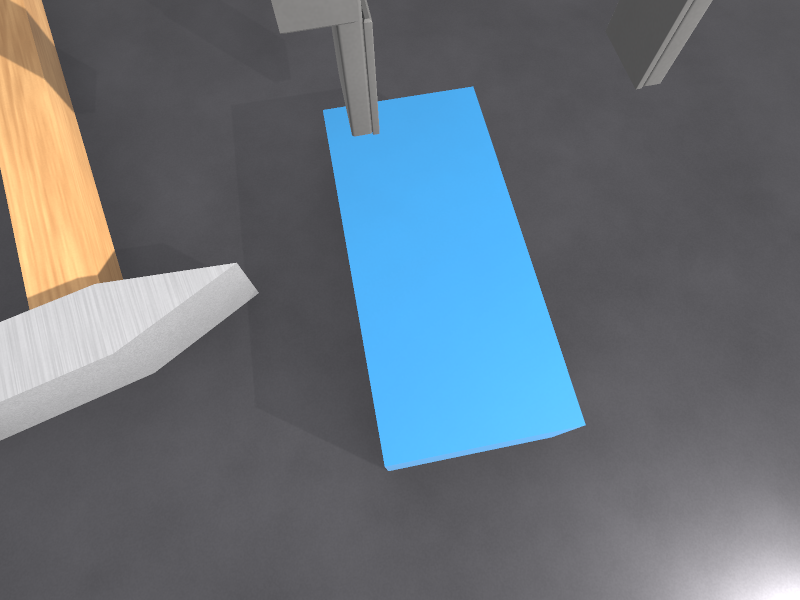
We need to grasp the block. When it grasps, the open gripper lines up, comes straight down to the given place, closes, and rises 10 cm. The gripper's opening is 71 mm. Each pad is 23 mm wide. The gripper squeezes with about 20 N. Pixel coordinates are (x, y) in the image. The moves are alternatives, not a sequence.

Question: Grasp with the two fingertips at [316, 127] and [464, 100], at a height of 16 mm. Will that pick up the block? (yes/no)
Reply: no

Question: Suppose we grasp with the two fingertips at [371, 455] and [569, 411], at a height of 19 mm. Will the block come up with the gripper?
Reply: Yes.

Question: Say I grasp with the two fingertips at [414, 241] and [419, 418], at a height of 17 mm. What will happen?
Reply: A finger hits the block on the way in.

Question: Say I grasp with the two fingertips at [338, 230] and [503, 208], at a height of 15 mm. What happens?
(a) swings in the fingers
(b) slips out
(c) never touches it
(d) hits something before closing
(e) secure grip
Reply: e

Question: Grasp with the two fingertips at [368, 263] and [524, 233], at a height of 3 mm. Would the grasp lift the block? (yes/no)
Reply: no

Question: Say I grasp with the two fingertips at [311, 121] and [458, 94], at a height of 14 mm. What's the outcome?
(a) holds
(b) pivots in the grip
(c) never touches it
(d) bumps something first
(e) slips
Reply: c
